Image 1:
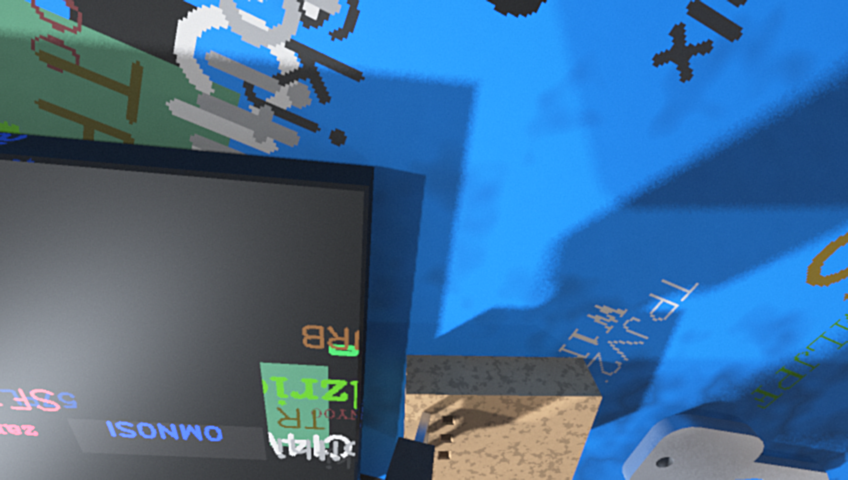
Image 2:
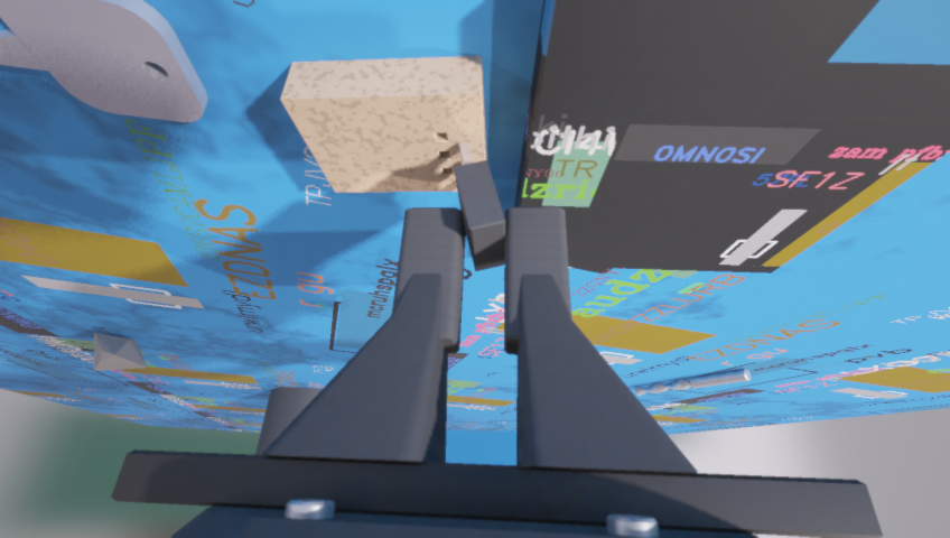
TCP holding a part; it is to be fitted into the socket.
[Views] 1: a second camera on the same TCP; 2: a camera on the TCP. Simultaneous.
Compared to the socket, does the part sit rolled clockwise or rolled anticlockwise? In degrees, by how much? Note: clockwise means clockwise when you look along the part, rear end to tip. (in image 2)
0 degrees
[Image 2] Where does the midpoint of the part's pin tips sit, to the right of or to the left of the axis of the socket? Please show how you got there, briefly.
Tip at (465, 162), socket at (444, 155)
Gap along the axis ≈ 0.4 mm
Pushed straight in, it lands at (465, 161)
Its miss has a component of 21.3 px to the right
Scale that way ≈ 4.94 px/mm
Offset = 21.3 / 4.94 = 4.3 mm
Answer: right
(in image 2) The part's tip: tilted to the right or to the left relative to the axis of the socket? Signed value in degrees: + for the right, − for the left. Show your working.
Tip at (465, 162)
20 mm back along its center line: (488, 245)
If it were straight, that would be at (460, 248)
The difference has a component of 27.1 px to the right
At about 5.45 px/mm, that's 27.1 / 5.45 = 5.0 mm
Its rear end leans asin(5.0 / 20) = 14° that way, so its tip points to the left
Answer: -14
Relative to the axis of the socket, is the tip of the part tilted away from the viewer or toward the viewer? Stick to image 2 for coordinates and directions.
away
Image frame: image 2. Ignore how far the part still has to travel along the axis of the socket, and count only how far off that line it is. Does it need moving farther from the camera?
No.
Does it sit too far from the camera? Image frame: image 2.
Yes.
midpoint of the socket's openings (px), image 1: (446, 438)
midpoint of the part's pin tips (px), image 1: (424, 434)
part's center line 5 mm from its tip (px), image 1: (418, 458)
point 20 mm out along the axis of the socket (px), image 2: (437, 242)
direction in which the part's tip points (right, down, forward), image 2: [-0.21, -0.87, 0.44]
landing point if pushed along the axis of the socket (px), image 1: (424, 432)
